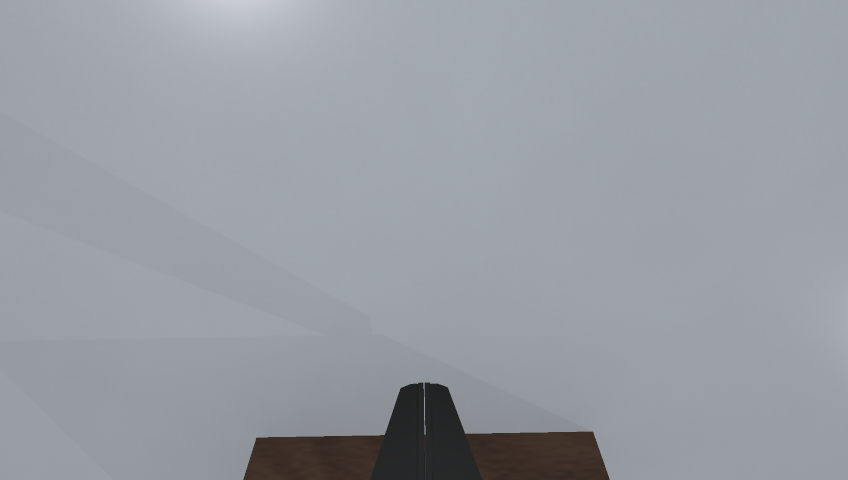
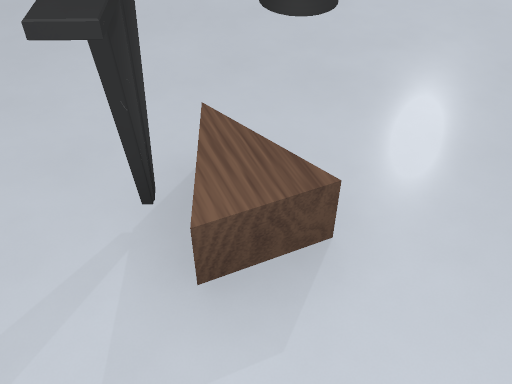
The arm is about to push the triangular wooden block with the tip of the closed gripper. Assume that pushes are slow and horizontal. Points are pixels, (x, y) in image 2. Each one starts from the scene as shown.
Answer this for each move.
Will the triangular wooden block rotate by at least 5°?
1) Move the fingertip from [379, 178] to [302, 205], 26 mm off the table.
Yes.
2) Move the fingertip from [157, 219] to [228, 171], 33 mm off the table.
No.
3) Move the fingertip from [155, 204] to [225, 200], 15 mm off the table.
No.
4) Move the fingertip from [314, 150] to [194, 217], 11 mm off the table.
Yes.
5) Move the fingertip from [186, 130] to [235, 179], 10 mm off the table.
Yes.
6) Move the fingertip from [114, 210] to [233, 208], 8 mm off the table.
No.
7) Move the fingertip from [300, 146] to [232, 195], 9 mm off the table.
Yes.
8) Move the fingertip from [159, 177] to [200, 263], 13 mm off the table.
Yes.
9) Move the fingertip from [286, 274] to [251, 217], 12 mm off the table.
No.
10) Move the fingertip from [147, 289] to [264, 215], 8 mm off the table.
Yes.
